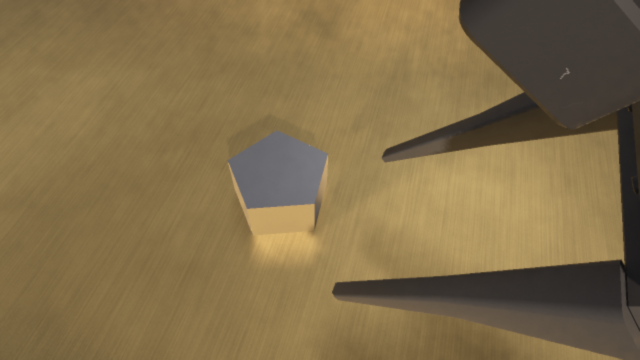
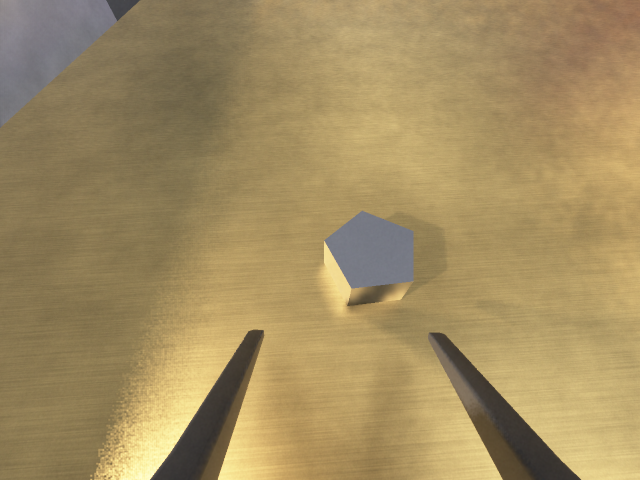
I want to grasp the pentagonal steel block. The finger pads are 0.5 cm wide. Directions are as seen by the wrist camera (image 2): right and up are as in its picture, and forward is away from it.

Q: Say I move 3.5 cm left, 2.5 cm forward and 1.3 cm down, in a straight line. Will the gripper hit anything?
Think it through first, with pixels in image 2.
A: Path of the gripper's tip: (345, 334) to (279, 340)
Height above the table: 3.9 cm to 1.1 cm
Nothing is in the way.
Answer: No.
